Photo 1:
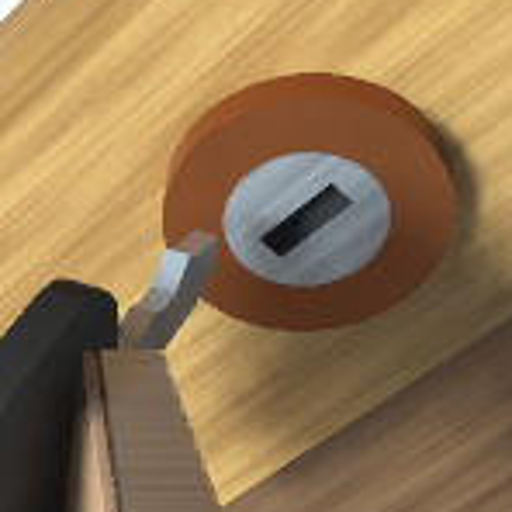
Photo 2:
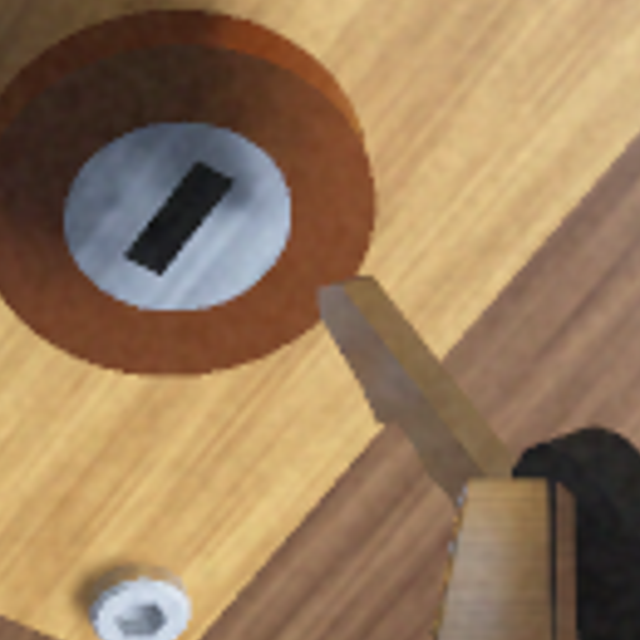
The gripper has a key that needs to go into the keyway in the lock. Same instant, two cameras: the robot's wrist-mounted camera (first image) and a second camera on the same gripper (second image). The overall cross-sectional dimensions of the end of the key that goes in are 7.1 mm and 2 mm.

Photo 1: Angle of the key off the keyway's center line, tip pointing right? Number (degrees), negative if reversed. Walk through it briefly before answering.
Tip at [204, 244]
30 mm back along its center line: [50, 453]
If it were straight, that would be at [189, 508]
The difference has a component of 138.8 px left
At about 15.11 px/mm, that's 138.8 / 15.11 = 9.2 mm
Its rear end leans asin(9.2 / 30) = 18° that way, so its tip points right
So: 18

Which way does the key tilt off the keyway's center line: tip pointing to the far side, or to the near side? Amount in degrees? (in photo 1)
far side, 6°

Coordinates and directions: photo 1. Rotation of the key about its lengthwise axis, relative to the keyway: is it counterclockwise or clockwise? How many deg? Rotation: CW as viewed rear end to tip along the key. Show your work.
Across its tip, its midline runs from [192, 241] to [216, 248]
Matched to the keyway, that would run from [196, 235] to [212, 253]
So it's rolled about 38° counterclockwise
So: counterclockwise, 38°

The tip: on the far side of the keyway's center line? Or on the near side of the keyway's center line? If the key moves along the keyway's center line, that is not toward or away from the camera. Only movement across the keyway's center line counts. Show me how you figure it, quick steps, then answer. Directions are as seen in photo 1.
Photo 1: tip at [204, 244], keyway at [305, 220]
Photo 2: tip at [334, 297], keyway at [178, 218]
Let g be the gap along the axis, d the offset away from photo 1's camera, and s the offset to the right in photo 1
s ≈ -7.8 mm
In photo 1 it looks 1.5 mm out along the axis: 0.57 g + 0.82 d + 0.04 s = 1.5
In photo 2 it looks 5.6 mm out along the axis: 0.57 g - 0.82 d + 0.06 s = 5.6
Solving: g = 6.9 mm, d = -2.6 mm
So: near side

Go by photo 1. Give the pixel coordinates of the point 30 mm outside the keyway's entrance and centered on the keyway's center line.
[308, 470]

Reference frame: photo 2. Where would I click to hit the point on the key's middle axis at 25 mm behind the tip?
[548, 579]

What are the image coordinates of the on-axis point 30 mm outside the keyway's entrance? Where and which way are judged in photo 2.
[234, 562]

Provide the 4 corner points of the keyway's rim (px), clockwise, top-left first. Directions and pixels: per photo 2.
[196, 159], [235, 180], [160, 276], [121, 256]

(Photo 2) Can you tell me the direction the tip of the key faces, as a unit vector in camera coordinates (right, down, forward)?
[-0.48, -0.66, 0.57]

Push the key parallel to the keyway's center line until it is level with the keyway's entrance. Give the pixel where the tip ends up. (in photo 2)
[318, 227]

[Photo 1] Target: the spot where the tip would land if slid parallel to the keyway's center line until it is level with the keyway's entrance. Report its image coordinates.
[207, 195]

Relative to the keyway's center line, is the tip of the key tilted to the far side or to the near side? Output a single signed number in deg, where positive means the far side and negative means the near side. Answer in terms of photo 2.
-6

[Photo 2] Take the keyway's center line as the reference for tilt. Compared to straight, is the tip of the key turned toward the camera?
Yes
